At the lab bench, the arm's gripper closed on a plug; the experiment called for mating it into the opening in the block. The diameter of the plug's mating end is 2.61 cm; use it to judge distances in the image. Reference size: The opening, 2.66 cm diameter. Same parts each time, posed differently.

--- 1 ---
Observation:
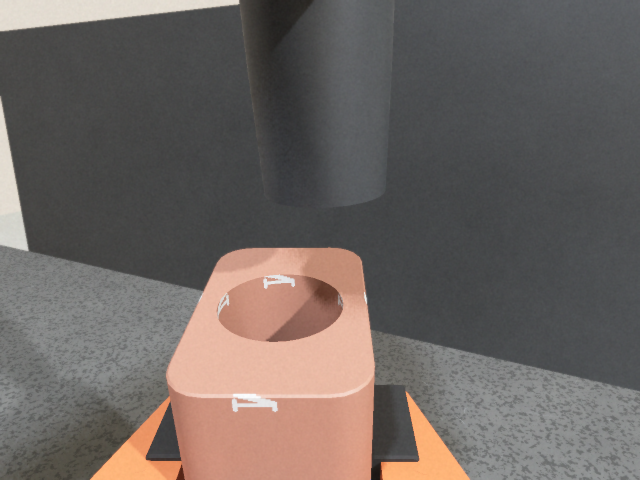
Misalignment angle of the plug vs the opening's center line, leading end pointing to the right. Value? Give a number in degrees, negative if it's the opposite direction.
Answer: 1
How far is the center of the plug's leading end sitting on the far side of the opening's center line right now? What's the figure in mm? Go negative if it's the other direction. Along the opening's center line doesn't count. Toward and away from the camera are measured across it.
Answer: 3
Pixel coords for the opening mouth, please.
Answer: [280, 304]
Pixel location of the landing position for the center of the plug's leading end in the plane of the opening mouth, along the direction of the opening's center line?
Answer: [326, 294]

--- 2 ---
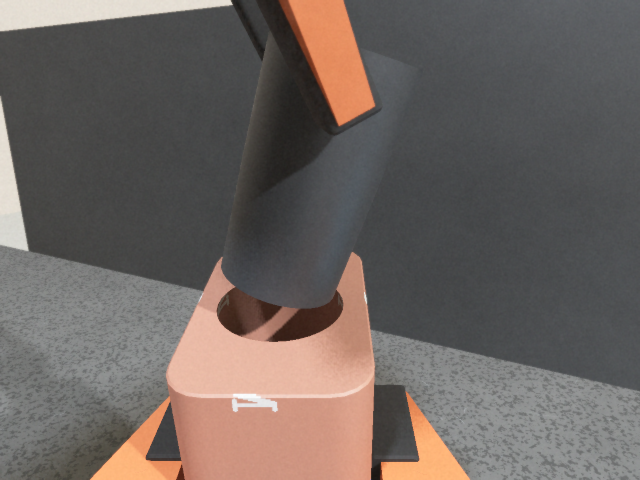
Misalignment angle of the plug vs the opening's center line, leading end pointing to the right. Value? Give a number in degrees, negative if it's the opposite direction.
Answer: -18
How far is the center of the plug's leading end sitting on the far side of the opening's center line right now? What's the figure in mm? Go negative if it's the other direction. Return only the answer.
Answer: 0
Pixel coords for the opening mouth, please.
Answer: [280, 304]
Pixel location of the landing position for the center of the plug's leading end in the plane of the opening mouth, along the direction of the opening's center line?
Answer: [280, 304]

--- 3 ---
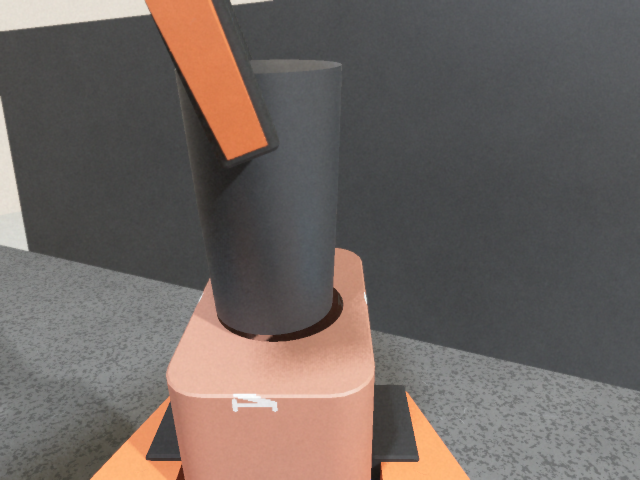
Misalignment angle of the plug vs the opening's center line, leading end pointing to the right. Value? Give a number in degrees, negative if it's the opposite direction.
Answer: 0
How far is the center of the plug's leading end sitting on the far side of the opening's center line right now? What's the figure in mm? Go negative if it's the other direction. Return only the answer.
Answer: -2
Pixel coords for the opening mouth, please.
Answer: [280, 304]
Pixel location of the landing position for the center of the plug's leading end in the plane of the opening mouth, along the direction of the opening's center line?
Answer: [275, 308]
